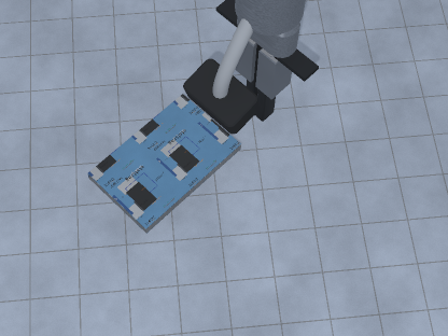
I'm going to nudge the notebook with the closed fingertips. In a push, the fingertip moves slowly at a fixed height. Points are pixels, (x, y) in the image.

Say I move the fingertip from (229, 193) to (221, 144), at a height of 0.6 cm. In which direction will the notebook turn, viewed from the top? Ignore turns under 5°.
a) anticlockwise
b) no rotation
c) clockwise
a
